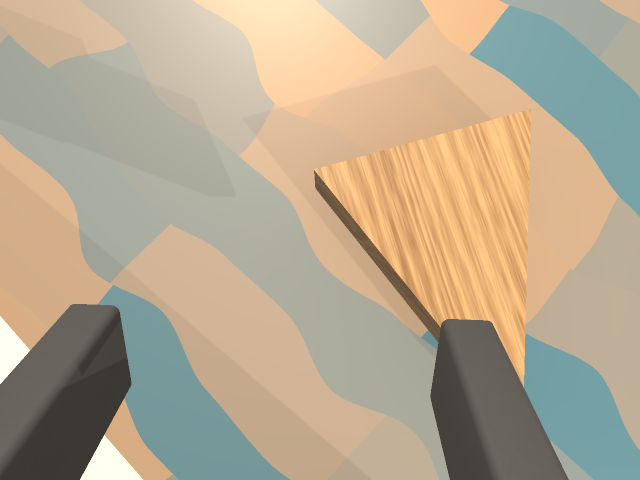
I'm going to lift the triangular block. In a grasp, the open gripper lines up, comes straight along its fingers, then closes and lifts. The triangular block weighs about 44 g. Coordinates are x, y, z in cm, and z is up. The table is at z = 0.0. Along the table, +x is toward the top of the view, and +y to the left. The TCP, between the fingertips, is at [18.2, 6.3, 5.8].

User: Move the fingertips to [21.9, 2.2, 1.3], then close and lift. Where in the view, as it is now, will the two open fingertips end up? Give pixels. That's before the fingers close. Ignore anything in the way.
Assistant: [312, 227] and [525, 235]

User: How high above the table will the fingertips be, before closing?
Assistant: 1.3 cm

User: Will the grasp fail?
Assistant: No.
